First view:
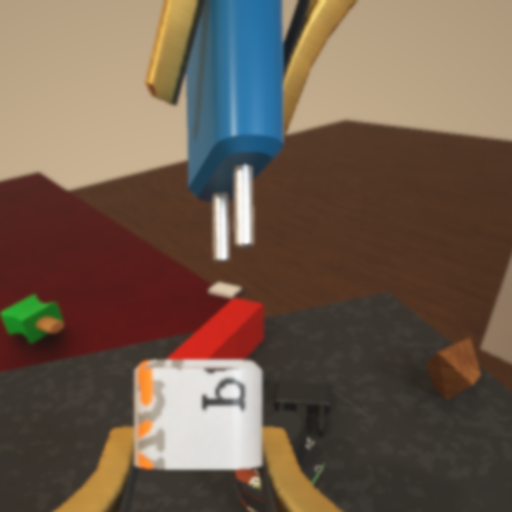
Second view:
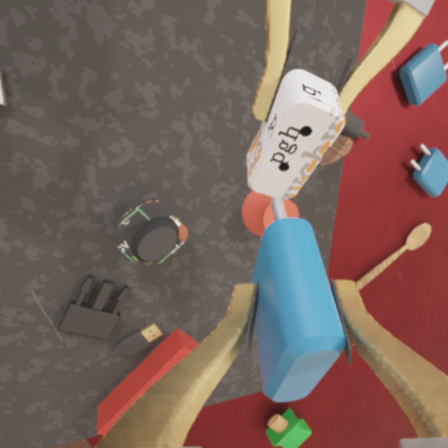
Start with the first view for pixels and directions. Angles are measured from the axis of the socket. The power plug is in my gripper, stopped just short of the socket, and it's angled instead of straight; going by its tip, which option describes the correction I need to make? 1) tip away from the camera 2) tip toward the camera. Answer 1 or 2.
2
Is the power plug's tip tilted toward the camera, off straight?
No.
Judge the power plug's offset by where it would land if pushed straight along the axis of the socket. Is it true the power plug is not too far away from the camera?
No
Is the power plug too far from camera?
Yes
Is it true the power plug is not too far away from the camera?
No
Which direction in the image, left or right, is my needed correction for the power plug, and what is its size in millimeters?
Left, 6 mm
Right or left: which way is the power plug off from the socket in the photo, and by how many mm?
Right, 6 mm
